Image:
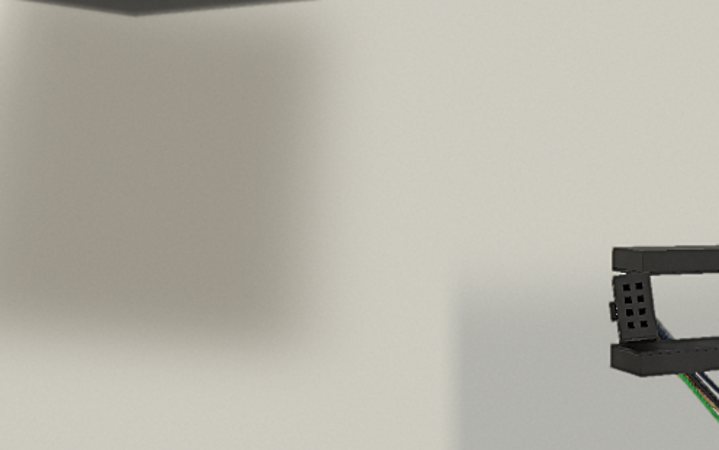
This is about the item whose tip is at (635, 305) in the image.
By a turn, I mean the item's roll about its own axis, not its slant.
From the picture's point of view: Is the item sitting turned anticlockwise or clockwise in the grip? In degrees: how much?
8° anticlockwise
